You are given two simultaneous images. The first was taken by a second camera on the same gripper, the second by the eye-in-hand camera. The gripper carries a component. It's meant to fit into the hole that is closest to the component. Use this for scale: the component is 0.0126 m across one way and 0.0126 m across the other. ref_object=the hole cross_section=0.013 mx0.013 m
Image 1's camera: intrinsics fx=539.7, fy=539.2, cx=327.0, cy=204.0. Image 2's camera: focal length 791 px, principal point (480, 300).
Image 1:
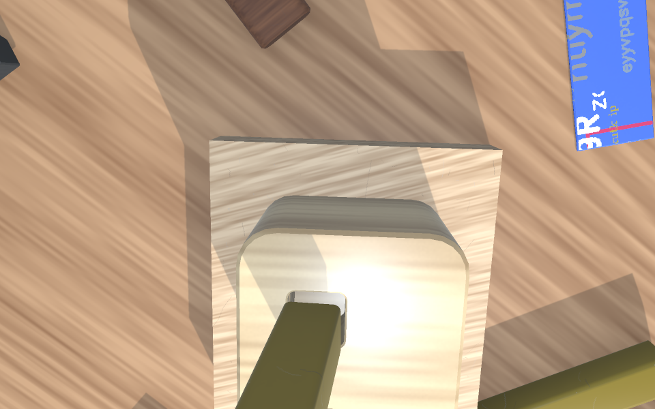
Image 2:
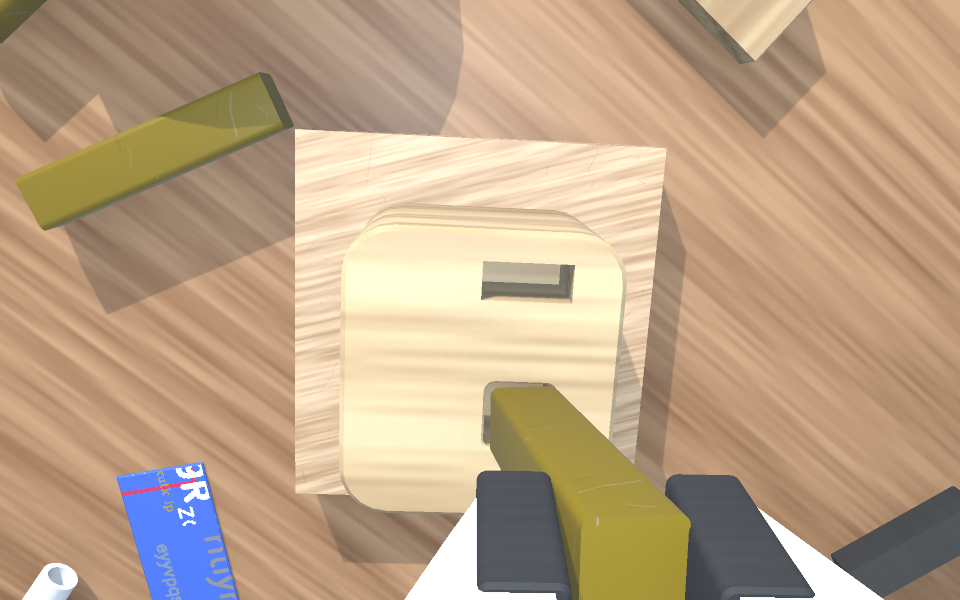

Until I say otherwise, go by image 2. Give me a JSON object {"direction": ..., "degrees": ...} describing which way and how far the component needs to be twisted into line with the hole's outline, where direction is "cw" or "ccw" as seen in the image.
{"direction": "cw", "degrees": 1.7}

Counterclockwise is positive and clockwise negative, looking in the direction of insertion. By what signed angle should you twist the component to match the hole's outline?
-1.7°

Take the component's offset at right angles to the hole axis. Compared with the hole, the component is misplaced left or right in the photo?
Right

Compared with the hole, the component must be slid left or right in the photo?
Left

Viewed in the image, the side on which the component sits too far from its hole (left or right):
Right

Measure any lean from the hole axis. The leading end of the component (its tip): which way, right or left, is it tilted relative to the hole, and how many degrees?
Left, 7.6°

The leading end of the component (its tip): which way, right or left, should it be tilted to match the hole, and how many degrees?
Right, 7.6°

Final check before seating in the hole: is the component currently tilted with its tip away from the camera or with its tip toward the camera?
It is tilted with its tip 3.5° away from the camera.

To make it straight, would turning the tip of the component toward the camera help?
Yes
